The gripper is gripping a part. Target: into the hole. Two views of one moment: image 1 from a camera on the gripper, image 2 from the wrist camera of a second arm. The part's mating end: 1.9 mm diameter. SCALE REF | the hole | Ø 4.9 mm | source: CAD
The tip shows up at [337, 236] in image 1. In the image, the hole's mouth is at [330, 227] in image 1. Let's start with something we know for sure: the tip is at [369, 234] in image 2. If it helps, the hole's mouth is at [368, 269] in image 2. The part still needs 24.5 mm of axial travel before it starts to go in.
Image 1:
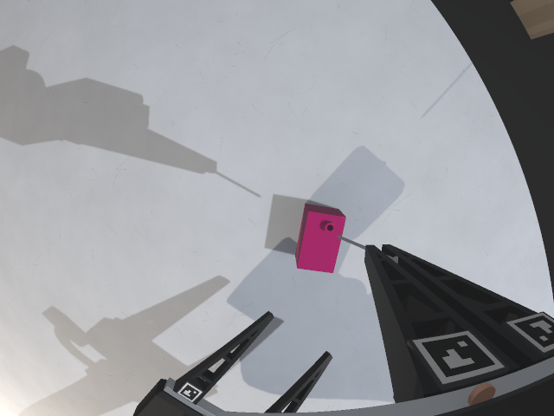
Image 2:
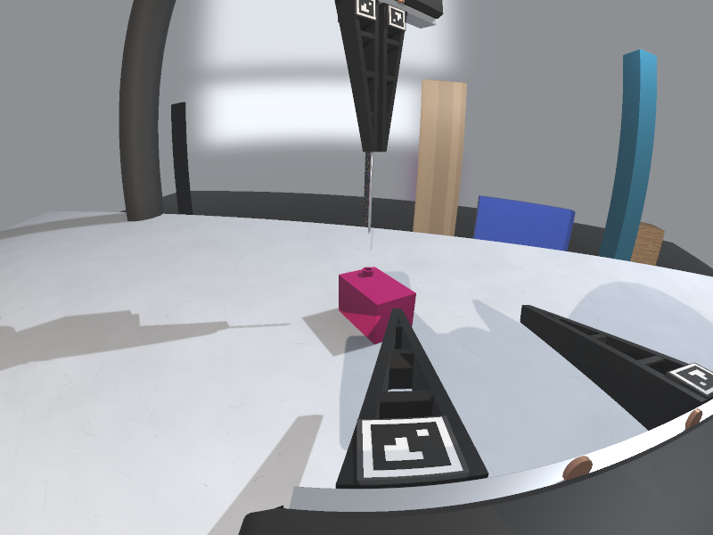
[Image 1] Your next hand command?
Tilt the part's back end 8.7° left and 9.2° down in the image, pivoting on its tip. Shift the part 1 mm down in the image. Then push it straight in.

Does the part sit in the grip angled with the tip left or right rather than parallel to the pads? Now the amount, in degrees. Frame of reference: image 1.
Left, 8.7°
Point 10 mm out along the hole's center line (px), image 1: [332, 231]
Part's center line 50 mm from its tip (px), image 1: [370, 250]
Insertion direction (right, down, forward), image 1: [0.00, -0.22, 0.98]
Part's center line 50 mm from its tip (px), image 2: [371, 158]
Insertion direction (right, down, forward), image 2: [-0.03, 0.92, 0.40]
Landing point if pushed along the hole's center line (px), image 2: [367, 268]
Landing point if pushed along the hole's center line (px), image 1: [331, 226]
